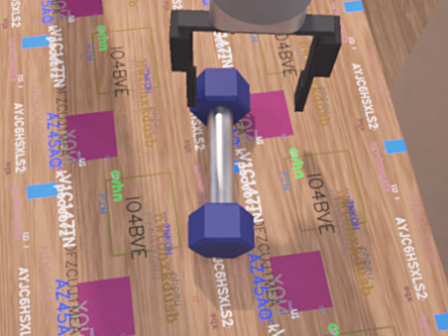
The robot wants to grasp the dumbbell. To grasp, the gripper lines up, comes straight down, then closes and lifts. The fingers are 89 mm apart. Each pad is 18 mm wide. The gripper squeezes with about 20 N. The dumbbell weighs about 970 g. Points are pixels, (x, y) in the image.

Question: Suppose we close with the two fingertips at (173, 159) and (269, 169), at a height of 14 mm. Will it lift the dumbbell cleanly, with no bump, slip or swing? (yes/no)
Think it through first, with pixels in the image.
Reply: Way in: clear.
The fingers overlap it by 23 mm from their tips.
Width at the pads: 25 mm
Once gripped, the pads press on it about 5° from head-on.
Weight: about 970 g
Center of mass: (220, 161), 3 mm horizontally from the middle of where it's gripped
The pads can hold that.
Answer: yes
